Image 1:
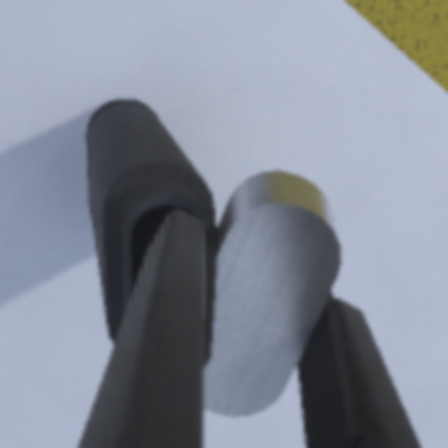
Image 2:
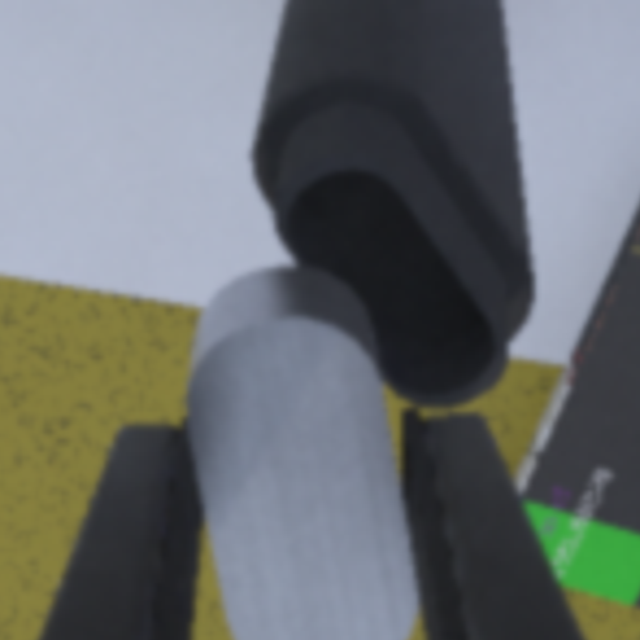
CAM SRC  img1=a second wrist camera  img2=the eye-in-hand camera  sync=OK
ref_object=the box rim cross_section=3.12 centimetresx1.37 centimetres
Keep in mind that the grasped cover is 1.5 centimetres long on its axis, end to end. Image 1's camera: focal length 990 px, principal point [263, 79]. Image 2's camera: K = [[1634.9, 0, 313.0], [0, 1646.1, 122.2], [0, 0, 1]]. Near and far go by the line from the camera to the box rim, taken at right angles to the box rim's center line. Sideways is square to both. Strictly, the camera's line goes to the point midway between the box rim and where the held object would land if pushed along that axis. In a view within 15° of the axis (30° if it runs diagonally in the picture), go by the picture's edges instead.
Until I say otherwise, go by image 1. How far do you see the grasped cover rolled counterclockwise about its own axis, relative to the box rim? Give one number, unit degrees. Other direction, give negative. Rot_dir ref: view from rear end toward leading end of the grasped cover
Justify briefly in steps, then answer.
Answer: Across its leading end, its midline runs from [206, 251] to [305, 289]
Matched to the box rim, that would run from [202, 271] to [309, 269]
So it's rolled about 23° clockwise
So: -23
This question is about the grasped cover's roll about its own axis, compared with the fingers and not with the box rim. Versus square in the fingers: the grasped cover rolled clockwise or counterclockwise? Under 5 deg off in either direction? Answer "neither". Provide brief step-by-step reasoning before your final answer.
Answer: Across its leading end, its midline runs from [206, 251] to [305, 289]
Square in the fingers, that would run from [209, 244] to [301, 295]
So it's rolled about 8° counterclockwise
So: Counterclockwise
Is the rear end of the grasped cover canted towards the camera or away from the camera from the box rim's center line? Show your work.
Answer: Leading end at [255, 270]
10 mm back along its center line: [256, 298]
If it were straight, that would be at [268, 289]
The difference has a component of 2.4 px away from the camera
At about 6.37 px/mm, that's 2.4 / 6.37 = 0.4 mm
Its rear end leans asin(0.4 / 10) = 2° that way, so its leading end points towards the camera
So: Away
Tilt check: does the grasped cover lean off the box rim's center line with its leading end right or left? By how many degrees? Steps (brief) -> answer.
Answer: Leading end at [255, 270]
10 mm back along its center line: [256, 298]
If it were straight, that would be at [268, 289]
The difference has a component of 14.8 px left
At about 6.73 px/mm, that's 14.8 / 6.73 = 2.2 mm
Its rear end leans asin(2.2 / 10) = 13° that way, so its leading end points right
So: 13 deg right
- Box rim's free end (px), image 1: [168, 285]
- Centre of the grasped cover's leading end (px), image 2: [301, 436]
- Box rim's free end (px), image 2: [392, 286]
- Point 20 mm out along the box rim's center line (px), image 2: [388, 403]
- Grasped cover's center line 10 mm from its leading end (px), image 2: [302, 482]
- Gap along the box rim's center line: 10.2 mm
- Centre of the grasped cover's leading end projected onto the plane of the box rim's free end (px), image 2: [308, 376]
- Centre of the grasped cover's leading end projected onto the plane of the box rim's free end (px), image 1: [244, 253]
